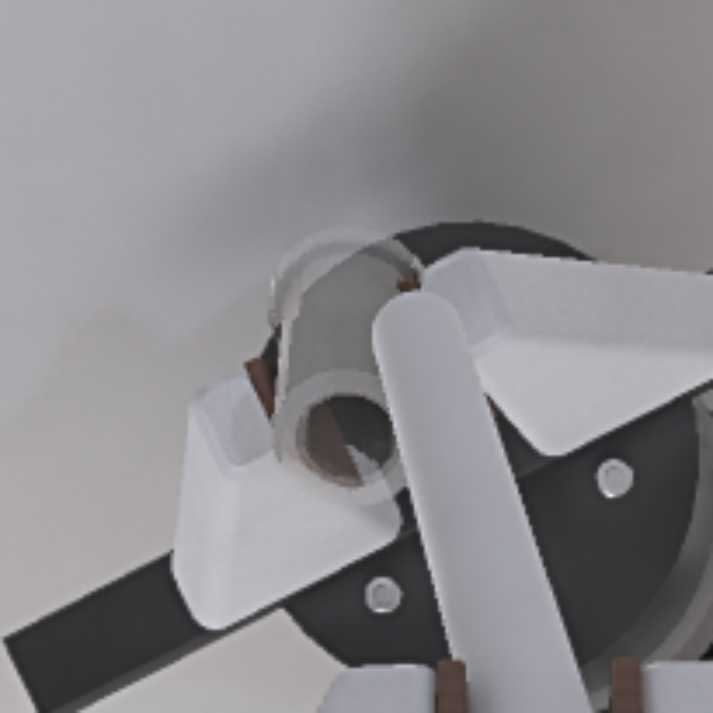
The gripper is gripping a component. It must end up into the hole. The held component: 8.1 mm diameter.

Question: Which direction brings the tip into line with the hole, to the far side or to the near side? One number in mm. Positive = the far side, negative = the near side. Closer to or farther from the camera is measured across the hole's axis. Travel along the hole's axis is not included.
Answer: +11
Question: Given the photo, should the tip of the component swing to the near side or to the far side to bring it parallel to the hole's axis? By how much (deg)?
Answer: Near side, 1°
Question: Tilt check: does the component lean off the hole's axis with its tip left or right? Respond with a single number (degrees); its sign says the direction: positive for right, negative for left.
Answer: -7
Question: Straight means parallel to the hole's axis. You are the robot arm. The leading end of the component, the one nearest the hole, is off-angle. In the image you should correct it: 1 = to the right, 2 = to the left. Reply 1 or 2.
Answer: 1
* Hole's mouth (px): [349, 440]
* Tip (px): [417, 334]
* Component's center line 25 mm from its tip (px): [459, 476]
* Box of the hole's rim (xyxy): [302, 397, 396, 481]
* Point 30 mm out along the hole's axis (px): [343, 627]
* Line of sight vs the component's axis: 27°
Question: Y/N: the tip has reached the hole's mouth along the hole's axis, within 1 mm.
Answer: Yes
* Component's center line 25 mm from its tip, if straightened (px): [421, 481]
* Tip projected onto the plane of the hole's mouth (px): [417, 331]
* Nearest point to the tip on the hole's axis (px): [349, 443]
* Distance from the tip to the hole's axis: 13 mm
